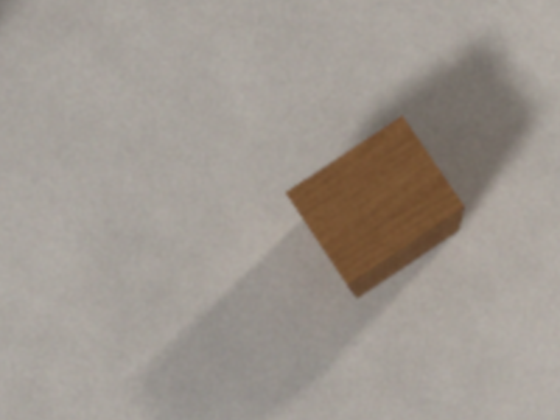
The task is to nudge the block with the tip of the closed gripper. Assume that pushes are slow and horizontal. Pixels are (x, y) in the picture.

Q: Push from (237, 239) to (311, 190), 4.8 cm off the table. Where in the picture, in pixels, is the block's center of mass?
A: (378, 212)

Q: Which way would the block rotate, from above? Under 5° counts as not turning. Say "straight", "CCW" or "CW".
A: CW
